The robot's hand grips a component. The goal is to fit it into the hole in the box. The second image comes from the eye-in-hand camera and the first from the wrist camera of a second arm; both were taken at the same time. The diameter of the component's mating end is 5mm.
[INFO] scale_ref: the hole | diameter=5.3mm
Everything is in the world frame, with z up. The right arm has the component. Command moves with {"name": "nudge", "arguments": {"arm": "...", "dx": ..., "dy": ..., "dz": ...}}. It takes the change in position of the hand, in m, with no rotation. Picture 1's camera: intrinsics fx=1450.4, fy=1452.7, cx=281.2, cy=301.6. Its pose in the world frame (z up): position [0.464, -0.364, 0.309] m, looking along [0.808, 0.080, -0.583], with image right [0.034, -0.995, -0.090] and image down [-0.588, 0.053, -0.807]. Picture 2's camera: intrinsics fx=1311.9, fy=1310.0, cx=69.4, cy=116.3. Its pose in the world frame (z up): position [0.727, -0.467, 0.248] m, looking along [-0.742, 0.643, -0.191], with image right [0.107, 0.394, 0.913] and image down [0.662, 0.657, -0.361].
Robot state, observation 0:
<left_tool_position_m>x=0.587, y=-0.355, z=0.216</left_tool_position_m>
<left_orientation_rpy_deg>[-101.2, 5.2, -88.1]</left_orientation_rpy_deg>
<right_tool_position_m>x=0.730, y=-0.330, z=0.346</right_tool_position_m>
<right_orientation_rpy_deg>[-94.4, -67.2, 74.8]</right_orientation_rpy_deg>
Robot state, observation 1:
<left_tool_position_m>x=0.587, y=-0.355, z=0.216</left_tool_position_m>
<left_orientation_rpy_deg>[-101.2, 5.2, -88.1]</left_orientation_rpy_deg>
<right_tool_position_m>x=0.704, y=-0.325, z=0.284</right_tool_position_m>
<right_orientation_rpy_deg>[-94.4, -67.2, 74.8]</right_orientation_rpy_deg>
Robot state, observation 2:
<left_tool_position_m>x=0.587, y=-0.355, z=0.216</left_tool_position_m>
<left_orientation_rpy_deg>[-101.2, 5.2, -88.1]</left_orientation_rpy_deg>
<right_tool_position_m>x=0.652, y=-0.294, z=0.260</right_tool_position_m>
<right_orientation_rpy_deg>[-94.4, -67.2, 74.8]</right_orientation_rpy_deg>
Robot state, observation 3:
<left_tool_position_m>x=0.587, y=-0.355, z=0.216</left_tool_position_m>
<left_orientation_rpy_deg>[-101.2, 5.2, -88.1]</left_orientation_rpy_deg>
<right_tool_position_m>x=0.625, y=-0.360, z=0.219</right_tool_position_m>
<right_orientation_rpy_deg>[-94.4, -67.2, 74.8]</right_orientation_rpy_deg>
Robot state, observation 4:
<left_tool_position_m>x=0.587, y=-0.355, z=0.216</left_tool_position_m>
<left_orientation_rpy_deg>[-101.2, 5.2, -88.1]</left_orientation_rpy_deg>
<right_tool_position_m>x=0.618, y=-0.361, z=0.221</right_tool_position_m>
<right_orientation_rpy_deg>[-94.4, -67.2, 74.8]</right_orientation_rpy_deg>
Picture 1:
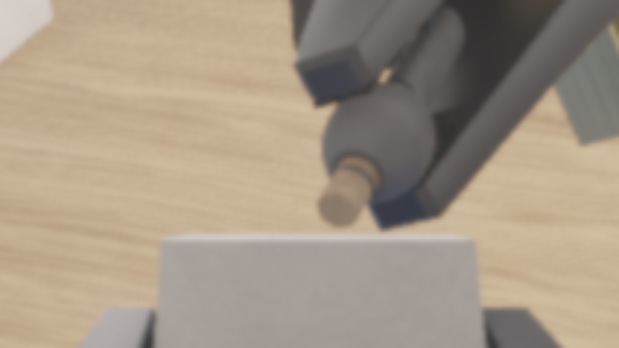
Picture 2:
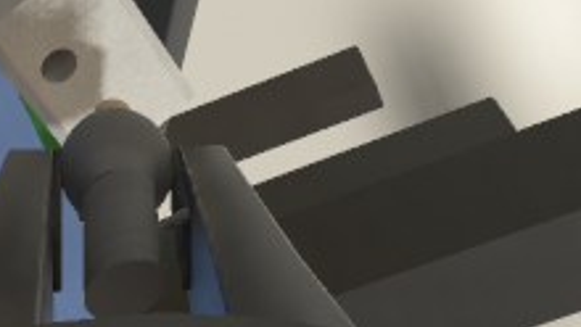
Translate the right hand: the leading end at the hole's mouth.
{"name": "nudge", "arguments": {"arm": "right", "dx": -0.010, "dy": -0.003, "dz": -0.005}}
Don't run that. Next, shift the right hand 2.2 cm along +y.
{"name": "nudge", "arguments": {"arm": "right", "dx": 0.000, "dy": 0.022, "dz": 0.000}}
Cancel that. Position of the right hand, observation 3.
x=0.625, y=-0.360, z=0.219
